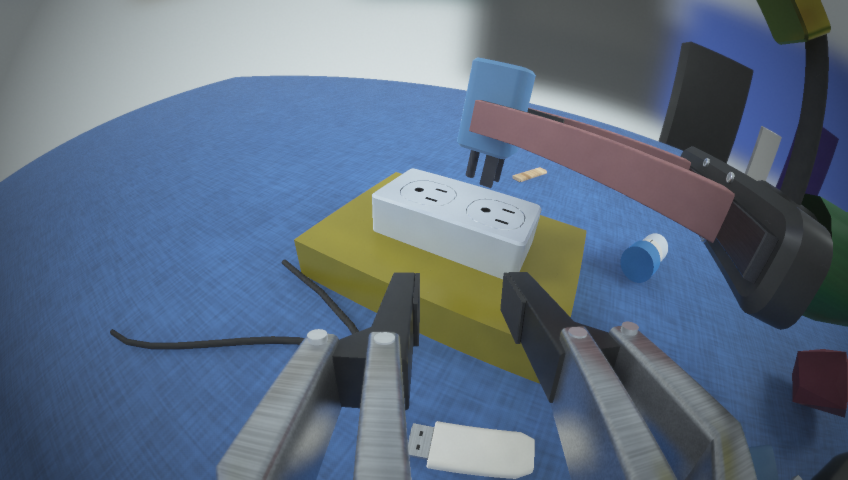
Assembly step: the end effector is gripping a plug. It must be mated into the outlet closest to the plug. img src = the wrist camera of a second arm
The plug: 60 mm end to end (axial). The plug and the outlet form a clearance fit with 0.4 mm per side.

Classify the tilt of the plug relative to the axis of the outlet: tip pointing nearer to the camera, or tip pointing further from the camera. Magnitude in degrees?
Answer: 6° nearer
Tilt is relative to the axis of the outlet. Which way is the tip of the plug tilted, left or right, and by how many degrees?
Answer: Left, 5 degrees
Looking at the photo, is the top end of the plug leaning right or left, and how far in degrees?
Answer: Right, 5°
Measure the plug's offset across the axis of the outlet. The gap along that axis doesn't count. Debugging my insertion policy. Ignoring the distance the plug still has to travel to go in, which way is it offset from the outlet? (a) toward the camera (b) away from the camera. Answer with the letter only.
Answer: b
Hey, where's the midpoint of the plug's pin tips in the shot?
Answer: [480, 180]
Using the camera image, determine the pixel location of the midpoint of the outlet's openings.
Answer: [496, 213]
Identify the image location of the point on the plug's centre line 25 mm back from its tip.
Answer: [491, 133]
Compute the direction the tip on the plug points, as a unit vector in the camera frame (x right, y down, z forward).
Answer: [-0.16, 0.85, 0.50]
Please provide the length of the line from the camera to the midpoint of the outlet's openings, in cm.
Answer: 17.4 cm
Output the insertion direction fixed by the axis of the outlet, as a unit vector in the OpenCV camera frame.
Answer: [-0.05, 0.81, 0.58]
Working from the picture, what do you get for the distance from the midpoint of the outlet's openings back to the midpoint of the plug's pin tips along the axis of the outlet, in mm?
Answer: 15.9
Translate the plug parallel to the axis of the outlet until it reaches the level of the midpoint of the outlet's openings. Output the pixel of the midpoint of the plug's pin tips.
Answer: [476, 206]
